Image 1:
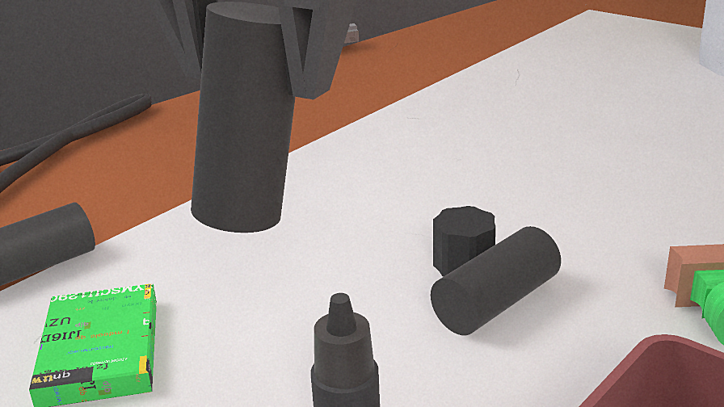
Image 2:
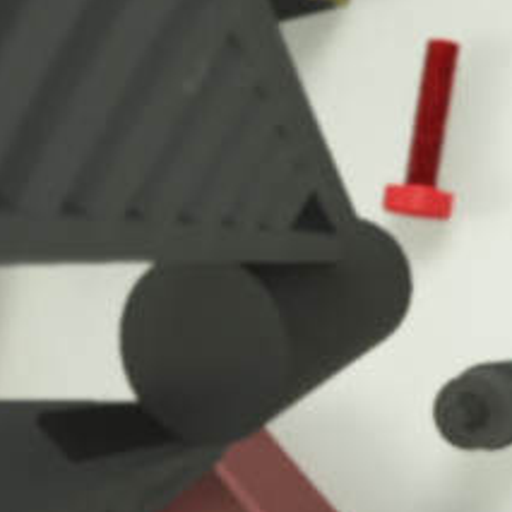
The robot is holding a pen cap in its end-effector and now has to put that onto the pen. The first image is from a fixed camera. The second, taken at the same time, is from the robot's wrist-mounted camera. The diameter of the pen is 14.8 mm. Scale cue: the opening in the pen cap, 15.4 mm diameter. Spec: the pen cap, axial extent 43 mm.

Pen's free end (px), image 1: (339, 298)
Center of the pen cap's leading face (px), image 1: (236, 214)
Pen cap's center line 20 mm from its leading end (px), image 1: (245, 124)
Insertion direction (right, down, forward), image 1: [0.04, 0.88, 0.47]
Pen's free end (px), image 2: (453, 417)
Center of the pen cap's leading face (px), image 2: (348, 283)
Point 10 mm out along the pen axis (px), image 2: (433, 423)
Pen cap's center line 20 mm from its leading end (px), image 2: (291, 308)
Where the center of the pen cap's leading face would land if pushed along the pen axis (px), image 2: (417, 291)
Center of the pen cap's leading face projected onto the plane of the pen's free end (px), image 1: (249, 320)
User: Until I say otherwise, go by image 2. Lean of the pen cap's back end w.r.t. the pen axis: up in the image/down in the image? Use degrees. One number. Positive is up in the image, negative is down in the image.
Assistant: -11
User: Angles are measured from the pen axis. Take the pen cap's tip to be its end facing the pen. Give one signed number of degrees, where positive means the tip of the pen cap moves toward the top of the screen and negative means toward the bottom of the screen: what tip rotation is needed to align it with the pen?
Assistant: -11
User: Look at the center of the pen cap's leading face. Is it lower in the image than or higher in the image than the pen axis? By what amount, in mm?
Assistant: 21.3 mm higher
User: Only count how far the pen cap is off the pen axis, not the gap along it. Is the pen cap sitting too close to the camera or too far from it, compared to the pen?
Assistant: Too far
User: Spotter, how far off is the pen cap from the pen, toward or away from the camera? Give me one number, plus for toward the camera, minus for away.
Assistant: -4.6 mm
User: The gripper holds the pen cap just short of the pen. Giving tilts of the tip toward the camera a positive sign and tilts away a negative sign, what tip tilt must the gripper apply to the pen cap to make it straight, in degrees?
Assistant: +4°
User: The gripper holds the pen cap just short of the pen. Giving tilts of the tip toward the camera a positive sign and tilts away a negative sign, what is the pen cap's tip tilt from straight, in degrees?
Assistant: -4°
